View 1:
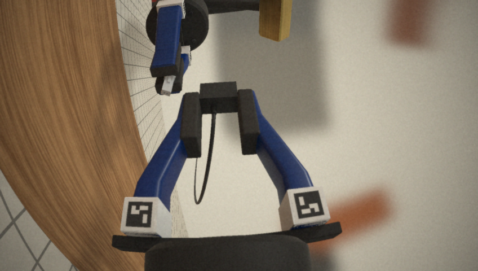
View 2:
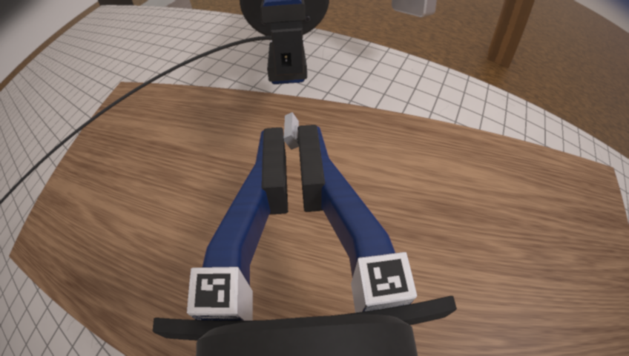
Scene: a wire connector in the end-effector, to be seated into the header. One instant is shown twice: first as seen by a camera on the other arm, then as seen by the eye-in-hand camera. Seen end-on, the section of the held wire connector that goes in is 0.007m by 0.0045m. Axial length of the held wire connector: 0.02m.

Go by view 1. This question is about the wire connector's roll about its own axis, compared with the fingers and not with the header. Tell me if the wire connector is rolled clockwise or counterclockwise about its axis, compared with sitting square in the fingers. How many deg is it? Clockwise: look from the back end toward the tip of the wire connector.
counterclockwise, 25.9°

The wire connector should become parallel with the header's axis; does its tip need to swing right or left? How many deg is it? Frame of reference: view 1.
right, 0.5°

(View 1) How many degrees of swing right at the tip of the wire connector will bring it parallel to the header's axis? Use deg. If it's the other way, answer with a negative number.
0.5

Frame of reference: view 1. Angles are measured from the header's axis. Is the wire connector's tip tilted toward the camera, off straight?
Yes.

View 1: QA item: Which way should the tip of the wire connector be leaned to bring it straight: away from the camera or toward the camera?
The tip should be leaned 2.8° away from the camera.

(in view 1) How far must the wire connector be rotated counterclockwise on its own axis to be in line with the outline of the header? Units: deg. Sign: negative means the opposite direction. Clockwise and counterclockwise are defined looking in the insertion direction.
-25.9
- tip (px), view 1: (165, 93)
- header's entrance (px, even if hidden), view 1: (213, 91)
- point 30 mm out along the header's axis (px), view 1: (213, 66)
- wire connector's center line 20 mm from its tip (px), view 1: (169, 77)
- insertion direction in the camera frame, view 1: [0.08, 0.77, -0.63]
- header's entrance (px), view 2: (286, 59)
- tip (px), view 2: (291, 118)
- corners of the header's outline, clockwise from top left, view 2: (280, 53), (290, 52), (291, 66), (281, 67)
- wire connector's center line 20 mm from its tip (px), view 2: (291, 142)
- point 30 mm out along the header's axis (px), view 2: (287, 92)
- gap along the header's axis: 1.1 mm
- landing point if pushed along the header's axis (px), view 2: (291, 116)
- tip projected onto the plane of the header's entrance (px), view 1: (165, 94)
